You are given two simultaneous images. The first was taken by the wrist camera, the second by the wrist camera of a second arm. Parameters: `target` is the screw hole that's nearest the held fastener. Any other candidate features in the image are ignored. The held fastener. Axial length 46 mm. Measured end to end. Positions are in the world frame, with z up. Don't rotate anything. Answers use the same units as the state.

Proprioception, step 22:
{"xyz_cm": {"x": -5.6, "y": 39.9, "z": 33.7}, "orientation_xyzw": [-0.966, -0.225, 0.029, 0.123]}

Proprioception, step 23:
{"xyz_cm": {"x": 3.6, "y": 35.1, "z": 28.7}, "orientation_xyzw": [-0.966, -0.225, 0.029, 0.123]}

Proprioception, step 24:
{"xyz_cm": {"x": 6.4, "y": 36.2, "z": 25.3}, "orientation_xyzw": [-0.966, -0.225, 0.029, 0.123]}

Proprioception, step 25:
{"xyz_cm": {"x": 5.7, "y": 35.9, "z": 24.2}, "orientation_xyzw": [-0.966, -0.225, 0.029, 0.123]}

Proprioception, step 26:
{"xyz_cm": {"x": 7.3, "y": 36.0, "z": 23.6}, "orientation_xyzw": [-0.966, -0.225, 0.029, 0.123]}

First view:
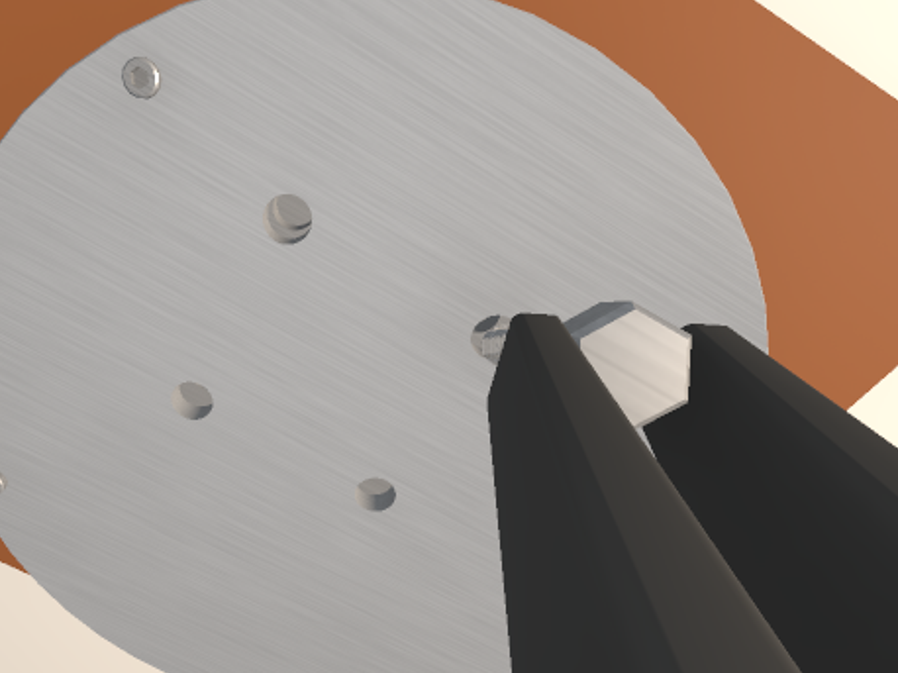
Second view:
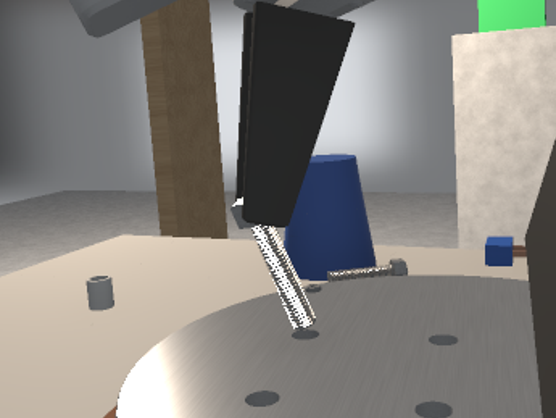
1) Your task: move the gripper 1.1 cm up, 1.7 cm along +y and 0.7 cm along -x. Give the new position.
{"x": 6.6, "y": 37.7, "z": 24.7}
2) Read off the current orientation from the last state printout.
[-0.966, -0.225, 0.029, 0.123]
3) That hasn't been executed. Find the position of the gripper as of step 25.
{"x": 5.7, "y": 35.9, "z": 24.2}
